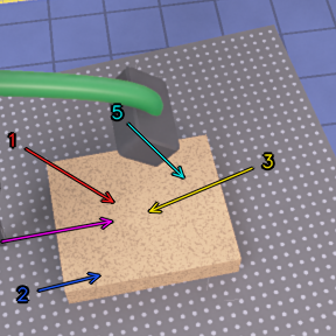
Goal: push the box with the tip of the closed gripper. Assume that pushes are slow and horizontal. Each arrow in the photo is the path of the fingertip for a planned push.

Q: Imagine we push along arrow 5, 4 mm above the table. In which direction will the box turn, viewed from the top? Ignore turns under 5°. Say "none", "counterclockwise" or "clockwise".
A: clockwise
